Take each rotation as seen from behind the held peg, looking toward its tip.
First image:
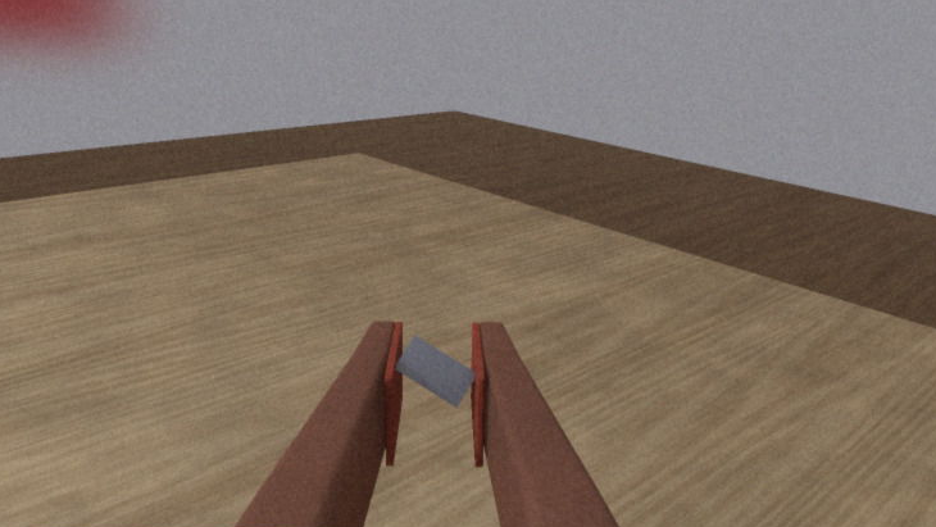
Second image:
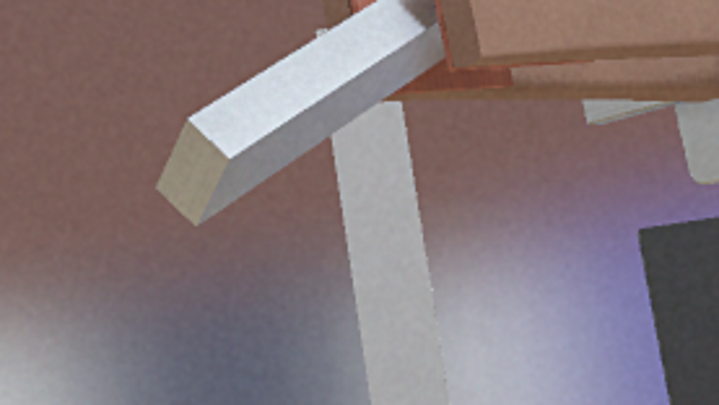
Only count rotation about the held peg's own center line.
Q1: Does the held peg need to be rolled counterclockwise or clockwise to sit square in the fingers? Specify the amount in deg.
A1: Counterclockwise, 31.1 deg
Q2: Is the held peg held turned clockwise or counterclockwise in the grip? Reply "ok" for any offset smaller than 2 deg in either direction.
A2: Clockwise
